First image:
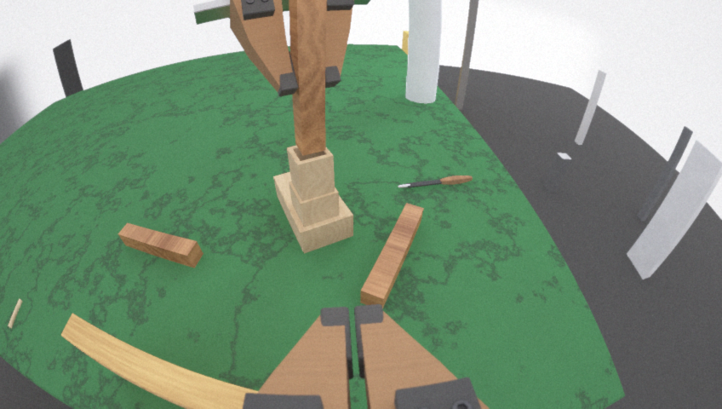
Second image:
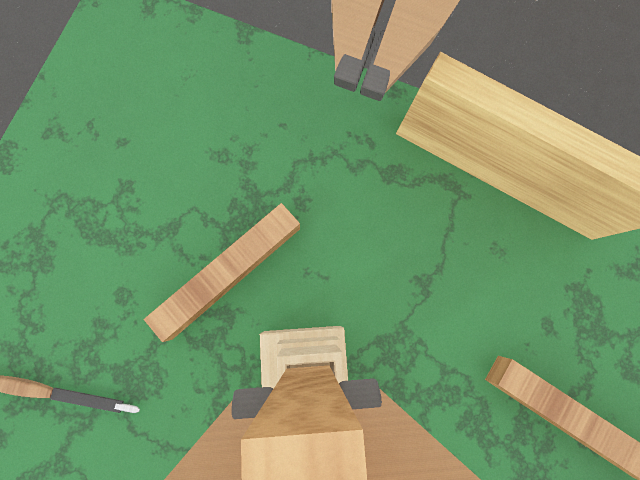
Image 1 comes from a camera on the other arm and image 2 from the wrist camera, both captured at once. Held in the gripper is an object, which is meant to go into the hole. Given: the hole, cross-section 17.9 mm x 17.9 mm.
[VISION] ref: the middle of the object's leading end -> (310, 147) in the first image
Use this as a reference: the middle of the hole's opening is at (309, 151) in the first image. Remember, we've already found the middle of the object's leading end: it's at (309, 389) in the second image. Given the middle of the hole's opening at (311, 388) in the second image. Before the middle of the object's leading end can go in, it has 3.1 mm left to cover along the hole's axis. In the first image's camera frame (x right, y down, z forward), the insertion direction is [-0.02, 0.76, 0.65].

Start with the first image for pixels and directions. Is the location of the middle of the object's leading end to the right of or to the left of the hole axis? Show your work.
Tip at (310, 147), hole at (309, 151)
Gap along the axis ≈ 3.1 mm
Pushed straight in, it lands at (310, 151)
Its miss has a component of 1.5 px to the right
Scale that way ≈ 1.49 px/mm
Offset = 1.5 / 1.49 = 1.0 mm
=> Right
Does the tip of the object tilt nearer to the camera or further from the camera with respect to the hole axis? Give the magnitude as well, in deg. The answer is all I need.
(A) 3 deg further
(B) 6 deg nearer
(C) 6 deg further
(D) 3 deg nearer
A
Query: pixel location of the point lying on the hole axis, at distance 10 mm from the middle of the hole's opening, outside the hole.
(308, 137)
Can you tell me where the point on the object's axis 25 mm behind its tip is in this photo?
(308, 113)
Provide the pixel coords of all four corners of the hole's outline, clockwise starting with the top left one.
(292, 148), (316, 142), (326, 153), (300, 160)
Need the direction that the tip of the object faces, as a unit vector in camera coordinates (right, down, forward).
[-0.06, 0.73, 0.69]
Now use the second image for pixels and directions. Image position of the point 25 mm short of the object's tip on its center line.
(308, 401)
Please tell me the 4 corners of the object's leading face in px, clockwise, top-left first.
(286, 368), (329, 365), (332, 411), (288, 414)
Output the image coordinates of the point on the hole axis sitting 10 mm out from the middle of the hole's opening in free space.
(312, 394)
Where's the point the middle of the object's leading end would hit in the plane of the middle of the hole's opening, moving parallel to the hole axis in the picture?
(309, 387)
